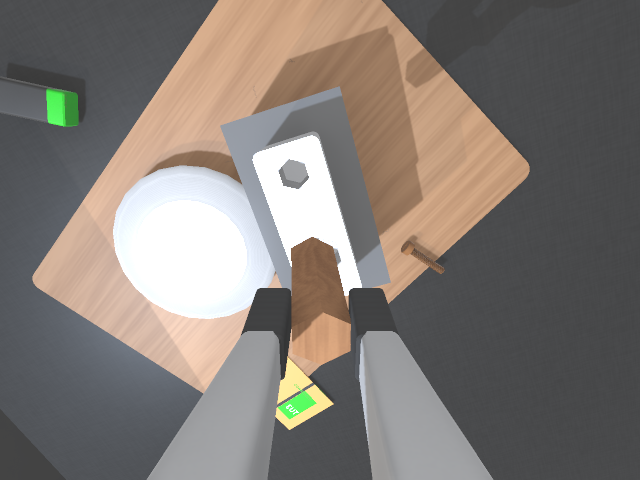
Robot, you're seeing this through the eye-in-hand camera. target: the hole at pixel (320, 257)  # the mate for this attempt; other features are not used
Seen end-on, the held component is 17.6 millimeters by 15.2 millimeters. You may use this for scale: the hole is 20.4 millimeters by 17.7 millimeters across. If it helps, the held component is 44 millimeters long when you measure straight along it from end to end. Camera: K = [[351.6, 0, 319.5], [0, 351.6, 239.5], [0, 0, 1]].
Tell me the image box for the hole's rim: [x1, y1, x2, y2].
[301, 238, 340, 274]
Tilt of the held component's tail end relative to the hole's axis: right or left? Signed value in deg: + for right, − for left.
5
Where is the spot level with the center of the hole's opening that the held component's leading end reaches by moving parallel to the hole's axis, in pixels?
(313, 225)
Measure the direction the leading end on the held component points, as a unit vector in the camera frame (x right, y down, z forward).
[-0.08, -0.44, 0.90]
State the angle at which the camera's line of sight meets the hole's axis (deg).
23 degrees
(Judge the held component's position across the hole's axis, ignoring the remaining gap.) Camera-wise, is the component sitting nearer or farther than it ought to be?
nearer
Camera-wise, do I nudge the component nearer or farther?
farther
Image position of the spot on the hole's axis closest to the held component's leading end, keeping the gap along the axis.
(321, 296)
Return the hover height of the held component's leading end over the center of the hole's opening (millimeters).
38.4 mm
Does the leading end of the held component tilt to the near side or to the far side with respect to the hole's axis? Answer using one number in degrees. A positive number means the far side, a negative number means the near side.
-6
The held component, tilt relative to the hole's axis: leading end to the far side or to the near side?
Near side
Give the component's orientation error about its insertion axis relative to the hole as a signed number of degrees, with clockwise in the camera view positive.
17°
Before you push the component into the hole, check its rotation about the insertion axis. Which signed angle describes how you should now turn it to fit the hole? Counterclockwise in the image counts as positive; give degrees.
+17°
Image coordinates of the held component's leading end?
(312, 257)
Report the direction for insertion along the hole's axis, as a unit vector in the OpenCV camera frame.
[0.00, -0.35, 0.94]
